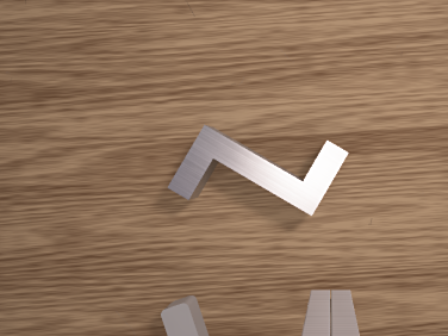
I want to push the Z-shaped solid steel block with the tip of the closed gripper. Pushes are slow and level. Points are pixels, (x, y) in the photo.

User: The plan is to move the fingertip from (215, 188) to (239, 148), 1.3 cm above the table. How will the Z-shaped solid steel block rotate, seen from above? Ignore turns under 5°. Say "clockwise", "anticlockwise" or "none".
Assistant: clockwise
